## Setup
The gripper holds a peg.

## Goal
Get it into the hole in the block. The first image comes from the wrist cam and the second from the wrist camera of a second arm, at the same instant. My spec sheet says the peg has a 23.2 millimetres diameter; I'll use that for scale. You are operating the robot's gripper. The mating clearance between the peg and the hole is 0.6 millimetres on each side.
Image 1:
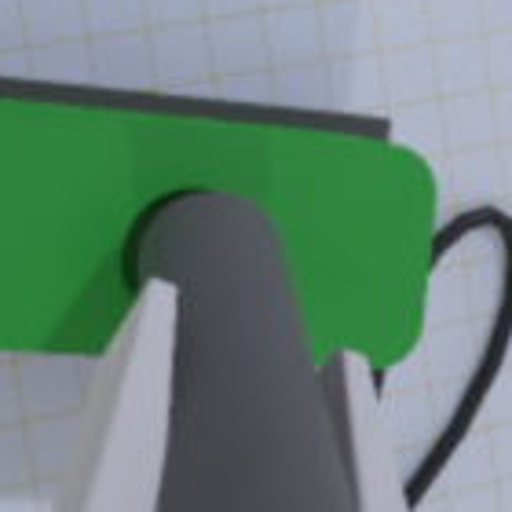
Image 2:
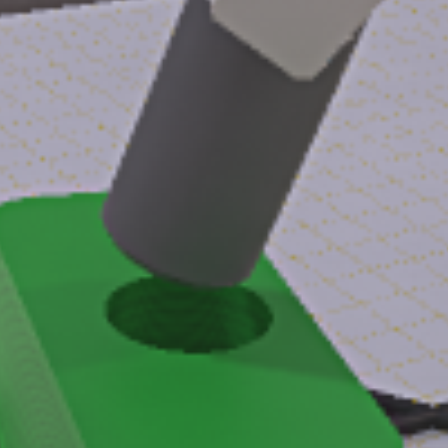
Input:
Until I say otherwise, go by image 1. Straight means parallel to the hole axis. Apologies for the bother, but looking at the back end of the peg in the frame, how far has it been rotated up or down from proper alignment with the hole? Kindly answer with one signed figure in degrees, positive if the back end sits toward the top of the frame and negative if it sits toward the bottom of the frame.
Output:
-16°

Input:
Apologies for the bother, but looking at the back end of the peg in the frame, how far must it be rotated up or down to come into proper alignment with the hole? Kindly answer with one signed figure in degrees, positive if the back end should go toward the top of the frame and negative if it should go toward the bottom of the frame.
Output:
+16°

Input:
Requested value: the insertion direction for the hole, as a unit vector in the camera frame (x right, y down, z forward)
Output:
[-0.24, 0.00, 0.97]

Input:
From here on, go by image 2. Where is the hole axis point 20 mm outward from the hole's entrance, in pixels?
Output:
(196, 183)

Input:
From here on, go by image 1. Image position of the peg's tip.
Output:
(210, 253)

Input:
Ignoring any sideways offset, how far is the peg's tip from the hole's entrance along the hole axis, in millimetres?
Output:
9.6 mm

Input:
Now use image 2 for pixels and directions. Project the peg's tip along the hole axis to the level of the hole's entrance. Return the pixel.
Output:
(169, 310)

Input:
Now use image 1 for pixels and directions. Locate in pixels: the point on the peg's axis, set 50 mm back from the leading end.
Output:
(233, 430)

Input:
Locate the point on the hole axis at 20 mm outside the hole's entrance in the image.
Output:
(217, 280)

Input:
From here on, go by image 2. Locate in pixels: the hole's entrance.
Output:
(188, 311)

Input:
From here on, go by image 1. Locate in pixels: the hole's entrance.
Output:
(191, 259)

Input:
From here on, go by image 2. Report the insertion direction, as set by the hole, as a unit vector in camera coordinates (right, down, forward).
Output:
[-0.02, 0.89, 0.45]

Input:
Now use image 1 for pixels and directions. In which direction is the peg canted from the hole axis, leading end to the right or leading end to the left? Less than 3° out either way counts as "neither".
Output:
Right

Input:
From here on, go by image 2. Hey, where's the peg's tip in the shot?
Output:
(173, 249)

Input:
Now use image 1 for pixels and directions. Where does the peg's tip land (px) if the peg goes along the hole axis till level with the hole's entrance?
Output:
(198, 244)

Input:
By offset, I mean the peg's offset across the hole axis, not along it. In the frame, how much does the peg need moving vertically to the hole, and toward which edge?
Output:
2.5 mm, toward the bottom edge

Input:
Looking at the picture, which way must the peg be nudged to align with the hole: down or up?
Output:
Down

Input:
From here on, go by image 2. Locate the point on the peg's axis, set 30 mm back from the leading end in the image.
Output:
(252, 65)
